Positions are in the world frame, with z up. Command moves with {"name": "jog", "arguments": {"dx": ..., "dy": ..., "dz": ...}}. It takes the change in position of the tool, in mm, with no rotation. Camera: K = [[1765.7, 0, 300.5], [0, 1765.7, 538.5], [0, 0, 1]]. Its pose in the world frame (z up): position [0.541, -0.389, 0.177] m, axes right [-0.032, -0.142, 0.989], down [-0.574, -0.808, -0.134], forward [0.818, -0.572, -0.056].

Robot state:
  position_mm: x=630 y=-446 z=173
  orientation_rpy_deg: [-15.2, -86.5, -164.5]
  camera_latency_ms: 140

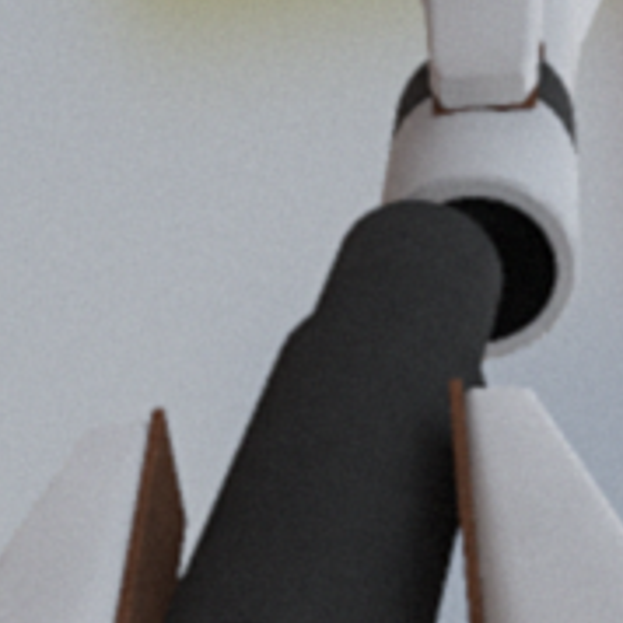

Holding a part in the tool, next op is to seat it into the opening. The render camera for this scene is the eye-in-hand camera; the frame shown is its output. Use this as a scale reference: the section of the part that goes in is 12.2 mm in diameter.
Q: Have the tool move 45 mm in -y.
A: {"name": "jog", "arguments": {"dx": 0, "dy": -45, "dz": 0}}
